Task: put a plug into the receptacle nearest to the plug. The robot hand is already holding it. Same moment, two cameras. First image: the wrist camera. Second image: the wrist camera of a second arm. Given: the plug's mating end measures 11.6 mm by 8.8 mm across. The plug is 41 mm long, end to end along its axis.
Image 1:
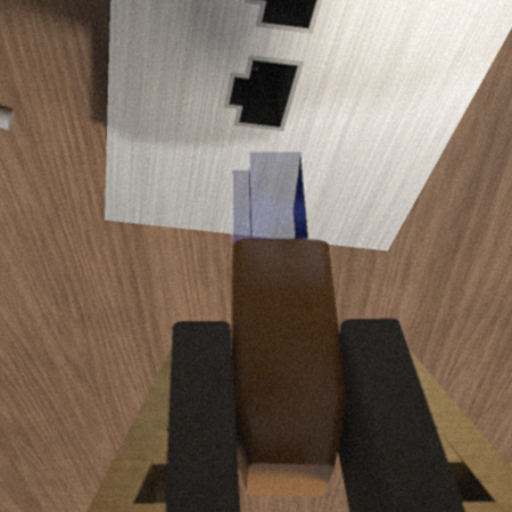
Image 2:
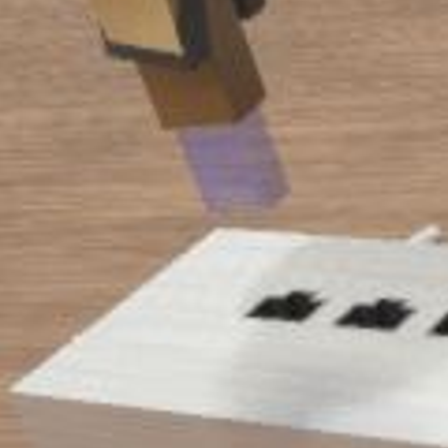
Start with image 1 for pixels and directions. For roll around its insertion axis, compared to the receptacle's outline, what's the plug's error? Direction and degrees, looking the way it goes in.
Counterclockwise 9°
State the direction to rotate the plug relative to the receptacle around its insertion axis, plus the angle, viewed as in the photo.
clockwise, 9°
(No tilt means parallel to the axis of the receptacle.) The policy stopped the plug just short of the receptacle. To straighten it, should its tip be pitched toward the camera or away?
Its tip should be pitched away from the camera.
